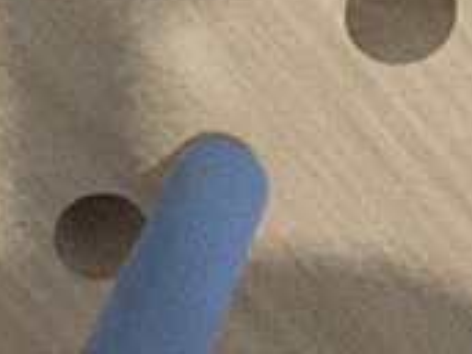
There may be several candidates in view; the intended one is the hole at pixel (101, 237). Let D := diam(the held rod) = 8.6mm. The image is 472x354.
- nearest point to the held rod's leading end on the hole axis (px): (104, 252)
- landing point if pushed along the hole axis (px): (217, 165)
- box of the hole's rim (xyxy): [52, 192, 149, 280]
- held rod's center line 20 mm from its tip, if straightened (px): (273, 312)
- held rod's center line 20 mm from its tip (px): (166, 306)
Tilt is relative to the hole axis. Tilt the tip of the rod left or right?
Left
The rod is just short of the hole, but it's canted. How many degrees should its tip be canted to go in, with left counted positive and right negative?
+23°
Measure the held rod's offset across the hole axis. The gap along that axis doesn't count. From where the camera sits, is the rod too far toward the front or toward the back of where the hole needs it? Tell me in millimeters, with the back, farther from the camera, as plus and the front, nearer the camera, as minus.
-4.0 mm
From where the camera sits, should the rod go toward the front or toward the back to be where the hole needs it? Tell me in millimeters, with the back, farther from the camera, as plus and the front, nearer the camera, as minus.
+4.0 mm
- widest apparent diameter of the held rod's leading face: 86 px
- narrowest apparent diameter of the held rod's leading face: 69 px
